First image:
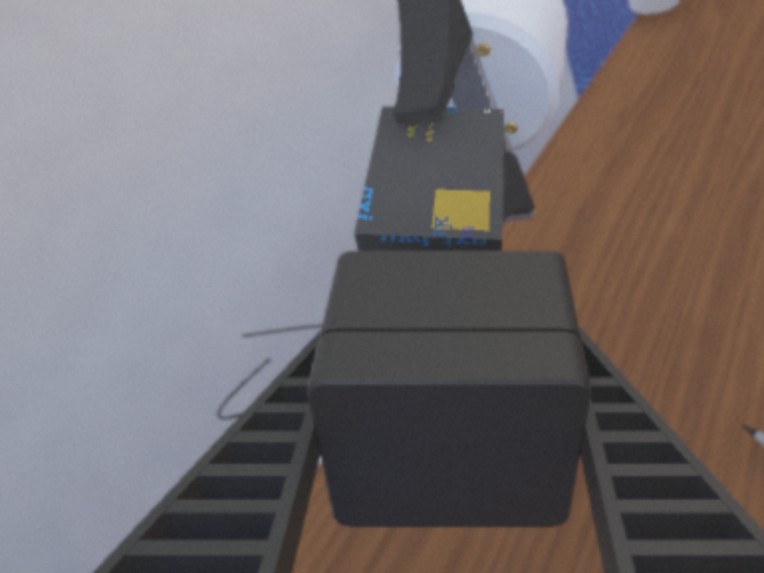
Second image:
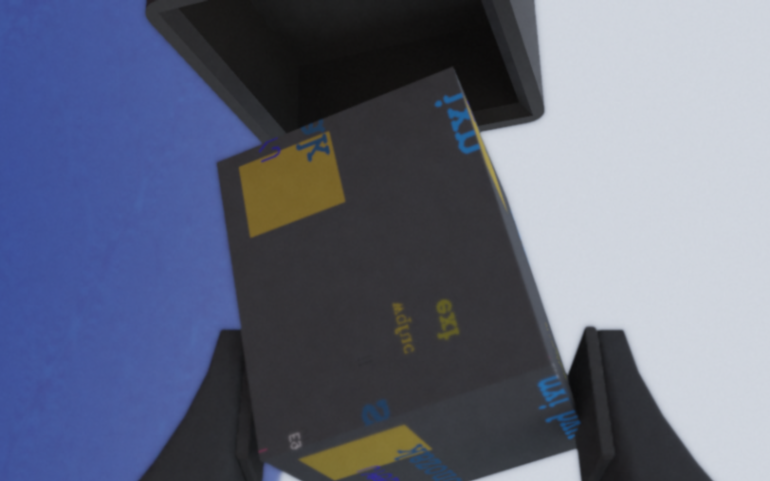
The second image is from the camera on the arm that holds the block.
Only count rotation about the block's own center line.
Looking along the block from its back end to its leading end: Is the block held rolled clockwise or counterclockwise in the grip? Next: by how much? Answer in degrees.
counterclockwise, 19°
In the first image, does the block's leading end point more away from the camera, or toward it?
toward
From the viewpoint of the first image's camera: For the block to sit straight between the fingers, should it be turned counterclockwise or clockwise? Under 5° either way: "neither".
counterclockwise
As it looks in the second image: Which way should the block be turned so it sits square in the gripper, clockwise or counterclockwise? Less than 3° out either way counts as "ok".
clockwise
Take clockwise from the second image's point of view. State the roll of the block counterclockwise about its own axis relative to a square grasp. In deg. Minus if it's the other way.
+19
